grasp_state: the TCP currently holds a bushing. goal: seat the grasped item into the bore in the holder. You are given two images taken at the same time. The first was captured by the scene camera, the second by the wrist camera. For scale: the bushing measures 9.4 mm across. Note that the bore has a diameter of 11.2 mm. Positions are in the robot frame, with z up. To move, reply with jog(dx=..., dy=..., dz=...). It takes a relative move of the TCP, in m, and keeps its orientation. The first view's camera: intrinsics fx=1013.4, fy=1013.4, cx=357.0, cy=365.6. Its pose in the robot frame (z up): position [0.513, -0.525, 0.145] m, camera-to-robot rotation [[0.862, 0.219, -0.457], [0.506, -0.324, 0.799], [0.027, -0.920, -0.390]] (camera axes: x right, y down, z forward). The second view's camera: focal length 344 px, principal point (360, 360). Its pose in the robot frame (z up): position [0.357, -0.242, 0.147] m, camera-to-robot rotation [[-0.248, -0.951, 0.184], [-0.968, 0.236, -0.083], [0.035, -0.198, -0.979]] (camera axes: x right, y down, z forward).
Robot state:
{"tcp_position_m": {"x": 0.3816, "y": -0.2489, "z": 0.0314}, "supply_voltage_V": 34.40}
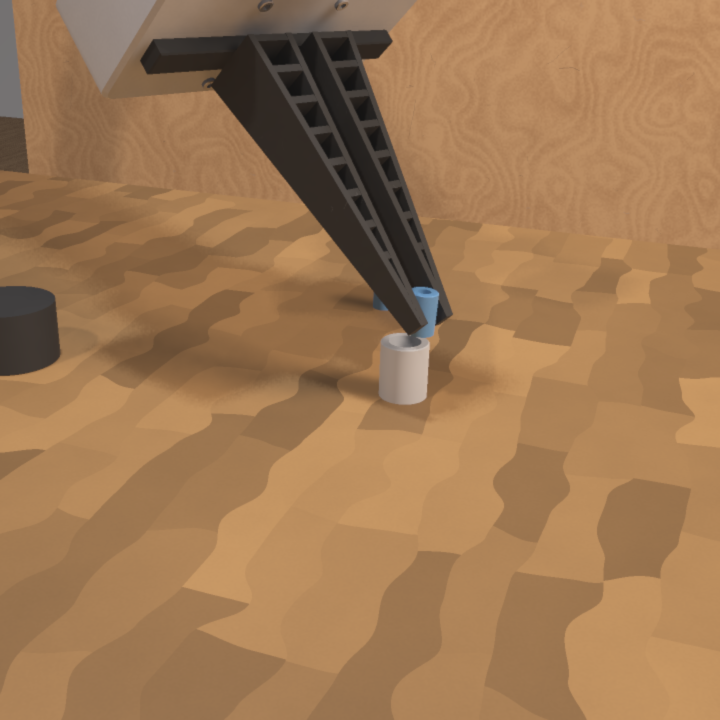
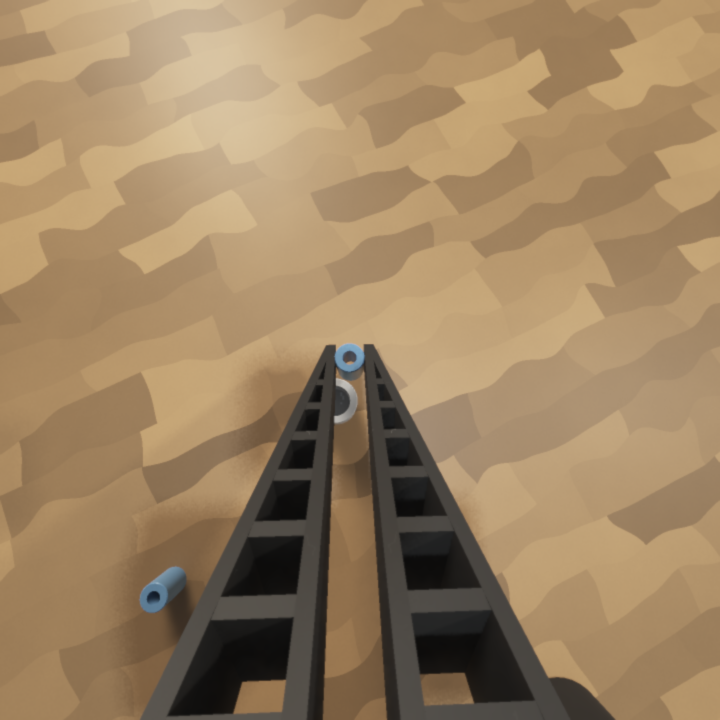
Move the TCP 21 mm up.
jog(dx=0.0000, dy=0.0000, dz=0.0210)
